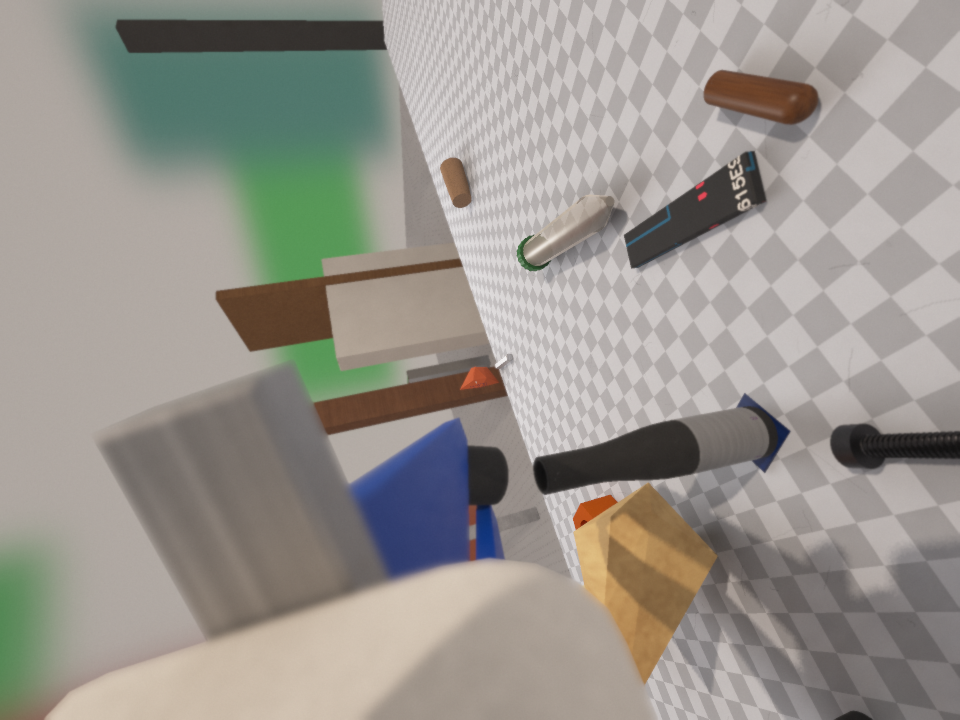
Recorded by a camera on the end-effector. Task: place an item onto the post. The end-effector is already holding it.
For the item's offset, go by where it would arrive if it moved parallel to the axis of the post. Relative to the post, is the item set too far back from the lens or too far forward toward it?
Too far back from the lens, 6.2 mm.

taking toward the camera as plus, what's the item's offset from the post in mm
-6.2 mm

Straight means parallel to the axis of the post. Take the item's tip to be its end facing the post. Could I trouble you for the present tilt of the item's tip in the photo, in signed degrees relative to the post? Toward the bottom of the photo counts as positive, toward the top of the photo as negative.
+10°

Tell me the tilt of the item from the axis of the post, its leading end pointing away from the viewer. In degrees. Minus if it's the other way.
16

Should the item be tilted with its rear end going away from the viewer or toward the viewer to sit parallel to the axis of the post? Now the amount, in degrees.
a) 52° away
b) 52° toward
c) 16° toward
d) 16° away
d

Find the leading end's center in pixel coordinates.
(493, 475)

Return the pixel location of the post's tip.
(540, 475)

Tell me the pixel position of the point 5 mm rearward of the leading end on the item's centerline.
(479, 475)

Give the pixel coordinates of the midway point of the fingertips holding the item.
(471, 470)

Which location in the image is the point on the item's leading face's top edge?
(492, 447)

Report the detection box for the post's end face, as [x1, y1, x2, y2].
[532, 457, 549, 495]

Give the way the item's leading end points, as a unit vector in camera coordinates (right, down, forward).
[0.86, 0.15, 0.49]

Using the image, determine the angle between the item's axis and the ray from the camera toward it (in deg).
58°

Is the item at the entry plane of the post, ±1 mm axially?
No

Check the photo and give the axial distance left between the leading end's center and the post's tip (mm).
12.1 mm

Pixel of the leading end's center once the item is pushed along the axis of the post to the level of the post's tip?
(530, 467)

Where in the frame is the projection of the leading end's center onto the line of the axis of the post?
(501, 484)

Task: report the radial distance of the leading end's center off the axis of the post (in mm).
6.8 mm
